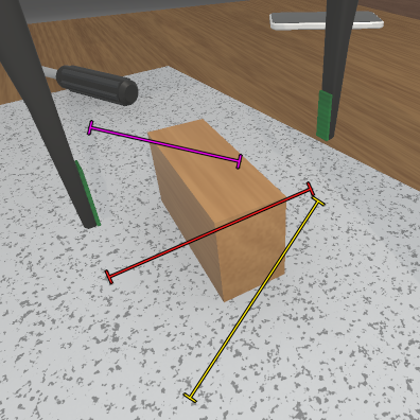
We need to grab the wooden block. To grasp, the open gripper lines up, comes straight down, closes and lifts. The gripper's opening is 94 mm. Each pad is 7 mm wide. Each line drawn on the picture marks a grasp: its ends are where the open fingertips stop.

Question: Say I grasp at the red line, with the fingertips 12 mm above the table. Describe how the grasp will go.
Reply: It's held firmly, and lifts cleanly.
